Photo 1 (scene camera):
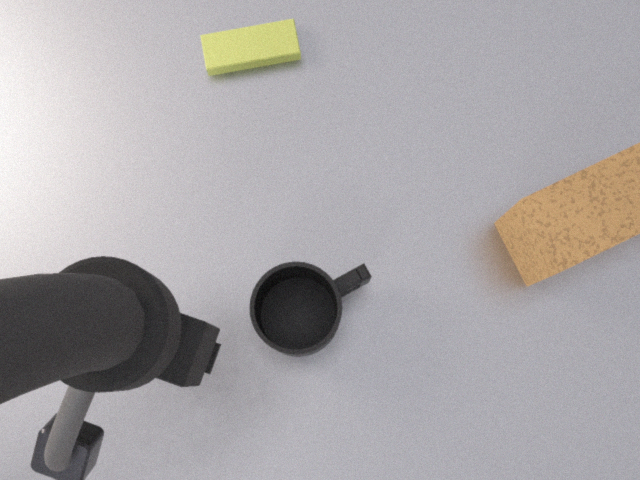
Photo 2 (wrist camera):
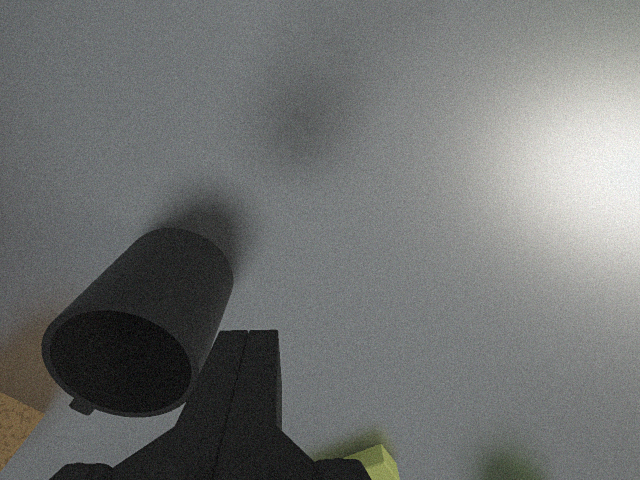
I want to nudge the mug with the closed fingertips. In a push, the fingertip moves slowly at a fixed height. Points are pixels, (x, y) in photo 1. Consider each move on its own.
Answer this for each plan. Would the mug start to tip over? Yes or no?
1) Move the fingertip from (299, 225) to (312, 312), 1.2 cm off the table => No
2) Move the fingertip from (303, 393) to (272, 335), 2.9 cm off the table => No
